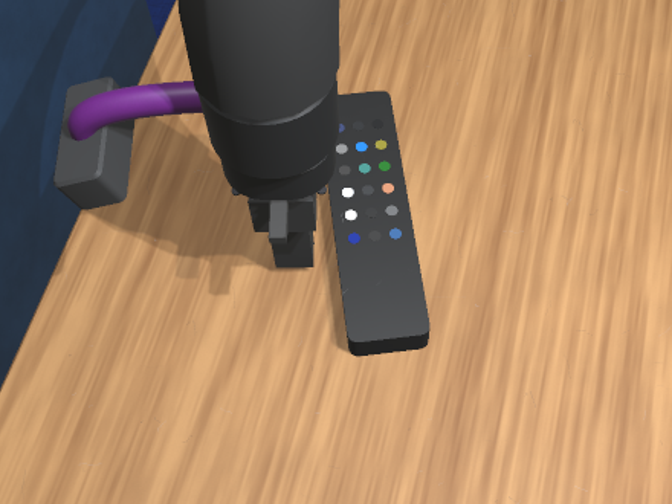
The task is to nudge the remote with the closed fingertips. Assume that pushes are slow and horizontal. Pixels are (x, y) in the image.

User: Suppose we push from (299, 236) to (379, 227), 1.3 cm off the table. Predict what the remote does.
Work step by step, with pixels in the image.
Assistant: In the image, it goes mostly right.
The center of mass is at (370, 216).
The push's line passes below the center of mass.
Pushing right, below the center of mass, turns it counterclockwise.
Answer: It slides, and turns counterclockwise by about 15° (seen from above).
